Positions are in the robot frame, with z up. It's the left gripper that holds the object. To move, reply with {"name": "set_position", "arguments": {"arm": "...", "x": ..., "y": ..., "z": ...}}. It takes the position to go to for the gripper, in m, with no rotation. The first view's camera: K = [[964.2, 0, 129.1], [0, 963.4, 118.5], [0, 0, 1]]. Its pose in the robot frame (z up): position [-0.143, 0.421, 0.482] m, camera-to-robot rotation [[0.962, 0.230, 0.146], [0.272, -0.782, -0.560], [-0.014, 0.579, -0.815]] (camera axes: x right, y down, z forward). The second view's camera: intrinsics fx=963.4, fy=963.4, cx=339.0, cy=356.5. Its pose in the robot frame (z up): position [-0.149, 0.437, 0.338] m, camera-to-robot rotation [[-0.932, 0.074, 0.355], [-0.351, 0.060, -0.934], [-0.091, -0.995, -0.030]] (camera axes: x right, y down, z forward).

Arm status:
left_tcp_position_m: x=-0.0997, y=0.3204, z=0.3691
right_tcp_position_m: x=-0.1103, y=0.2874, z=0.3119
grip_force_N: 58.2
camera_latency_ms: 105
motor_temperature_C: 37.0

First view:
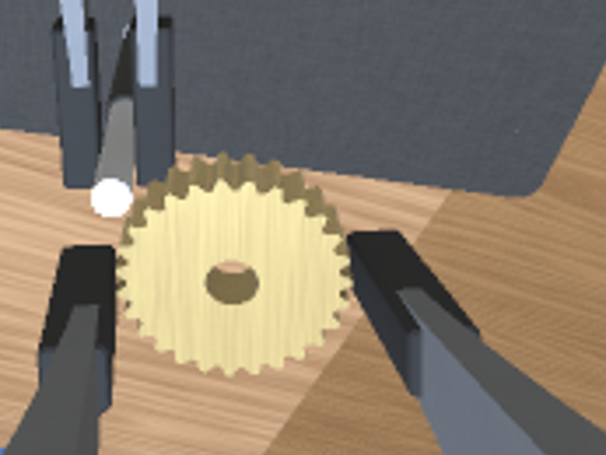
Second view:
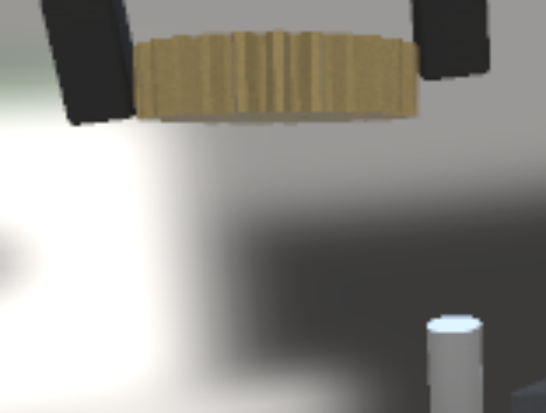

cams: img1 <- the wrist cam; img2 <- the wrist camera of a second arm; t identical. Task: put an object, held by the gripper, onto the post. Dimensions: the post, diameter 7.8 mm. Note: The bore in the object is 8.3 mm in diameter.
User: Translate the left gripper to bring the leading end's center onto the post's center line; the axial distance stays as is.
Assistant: {"name": "set_position", "arguments": {"arm": "left", "x": -0.1197, "y": 0.3110, "z": 0.3696}}
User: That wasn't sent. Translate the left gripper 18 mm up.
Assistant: {"name": "set_position", "arguments": {"arm": "left", "x": -0.0997, "y": 0.3204, "z": 0.3871}}
